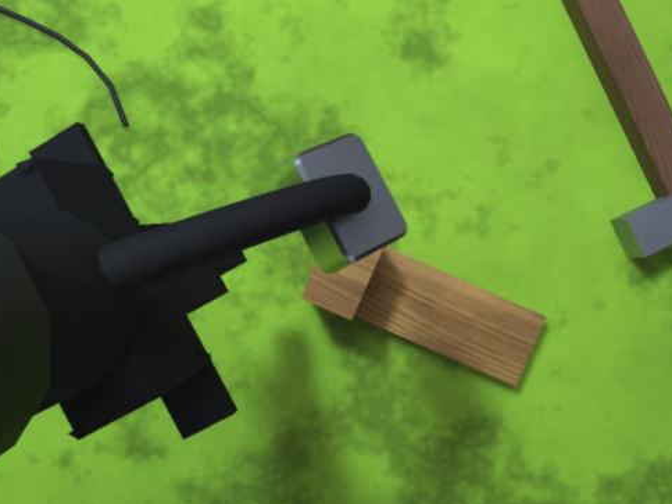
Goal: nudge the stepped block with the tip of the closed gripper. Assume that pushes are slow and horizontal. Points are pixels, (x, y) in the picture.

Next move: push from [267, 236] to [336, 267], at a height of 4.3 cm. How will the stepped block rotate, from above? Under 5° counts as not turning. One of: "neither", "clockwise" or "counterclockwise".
neither
